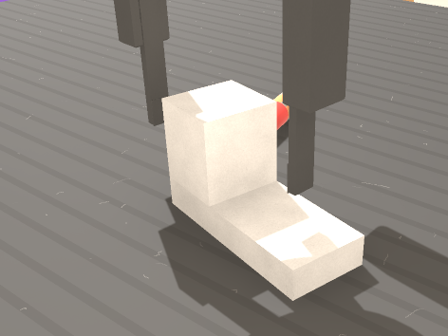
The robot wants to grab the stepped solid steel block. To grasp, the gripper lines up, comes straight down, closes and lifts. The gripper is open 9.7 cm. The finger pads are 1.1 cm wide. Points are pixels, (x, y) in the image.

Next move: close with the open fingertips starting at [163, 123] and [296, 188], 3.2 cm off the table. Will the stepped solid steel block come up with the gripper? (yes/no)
yes
